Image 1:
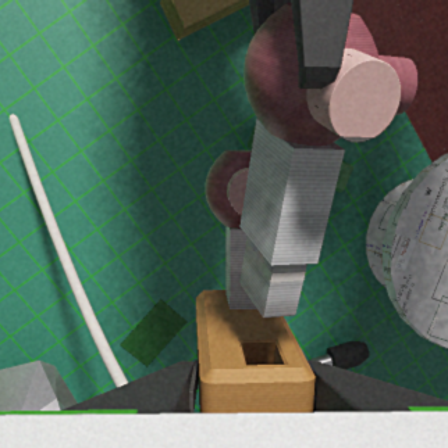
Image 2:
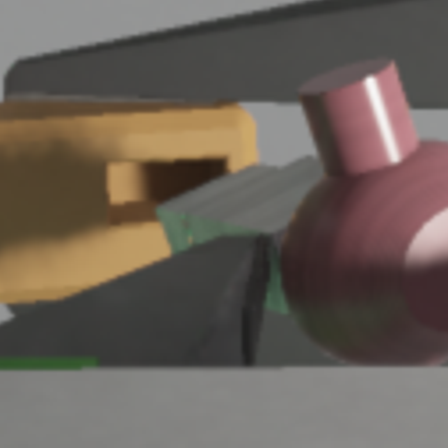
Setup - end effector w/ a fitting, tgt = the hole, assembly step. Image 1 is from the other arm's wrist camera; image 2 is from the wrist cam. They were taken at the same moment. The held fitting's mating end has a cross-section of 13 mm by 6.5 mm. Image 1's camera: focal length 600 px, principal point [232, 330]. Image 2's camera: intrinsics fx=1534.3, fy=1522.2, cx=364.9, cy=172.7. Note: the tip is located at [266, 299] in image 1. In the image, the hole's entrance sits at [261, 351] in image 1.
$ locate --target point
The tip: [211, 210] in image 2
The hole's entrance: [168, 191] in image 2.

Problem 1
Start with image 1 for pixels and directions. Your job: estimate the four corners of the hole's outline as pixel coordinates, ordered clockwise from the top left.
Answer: [240, 340], [275, 340], [285, 363], [246, 364]

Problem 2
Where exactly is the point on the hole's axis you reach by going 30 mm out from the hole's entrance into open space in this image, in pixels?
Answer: [264, 203]

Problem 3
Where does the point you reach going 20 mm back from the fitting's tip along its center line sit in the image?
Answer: [285, 203]

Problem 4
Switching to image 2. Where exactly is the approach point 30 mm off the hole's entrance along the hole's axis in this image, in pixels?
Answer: [210, 257]

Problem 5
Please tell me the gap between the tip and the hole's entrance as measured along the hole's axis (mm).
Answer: 12

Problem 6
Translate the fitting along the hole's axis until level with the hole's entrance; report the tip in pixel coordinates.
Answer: [195, 187]

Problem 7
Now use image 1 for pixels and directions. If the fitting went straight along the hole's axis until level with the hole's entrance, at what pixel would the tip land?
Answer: [265, 356]

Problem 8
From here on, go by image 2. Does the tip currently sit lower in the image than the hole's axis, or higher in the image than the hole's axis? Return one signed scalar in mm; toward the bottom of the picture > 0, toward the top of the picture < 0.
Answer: 0

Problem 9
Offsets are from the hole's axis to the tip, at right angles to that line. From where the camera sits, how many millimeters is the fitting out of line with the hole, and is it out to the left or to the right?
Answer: 3 mm, to the right

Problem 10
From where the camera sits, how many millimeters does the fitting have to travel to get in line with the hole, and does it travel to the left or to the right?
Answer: 3 mm, to the left

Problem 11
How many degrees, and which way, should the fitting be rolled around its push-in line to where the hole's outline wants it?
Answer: 17° clockwise.

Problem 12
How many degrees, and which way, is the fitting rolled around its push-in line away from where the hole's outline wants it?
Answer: 17° counterclockwise.

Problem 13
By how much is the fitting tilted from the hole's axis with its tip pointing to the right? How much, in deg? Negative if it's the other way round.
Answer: -15

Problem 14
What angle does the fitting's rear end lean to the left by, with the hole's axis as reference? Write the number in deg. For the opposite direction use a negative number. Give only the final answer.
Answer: -15

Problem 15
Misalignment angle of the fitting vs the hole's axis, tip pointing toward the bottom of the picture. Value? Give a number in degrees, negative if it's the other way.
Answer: 7

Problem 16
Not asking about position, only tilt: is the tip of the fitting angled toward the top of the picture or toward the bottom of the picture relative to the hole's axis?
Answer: down

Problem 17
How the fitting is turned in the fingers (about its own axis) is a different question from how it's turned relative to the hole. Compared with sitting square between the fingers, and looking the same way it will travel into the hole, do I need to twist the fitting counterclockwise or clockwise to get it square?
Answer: clockwise

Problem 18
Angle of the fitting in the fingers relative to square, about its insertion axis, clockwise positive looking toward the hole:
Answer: -20°

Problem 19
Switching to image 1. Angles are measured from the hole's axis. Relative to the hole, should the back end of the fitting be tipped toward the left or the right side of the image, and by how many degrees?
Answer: Toward the left side, 8 degrees

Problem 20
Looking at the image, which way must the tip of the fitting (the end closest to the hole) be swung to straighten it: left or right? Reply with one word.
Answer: right
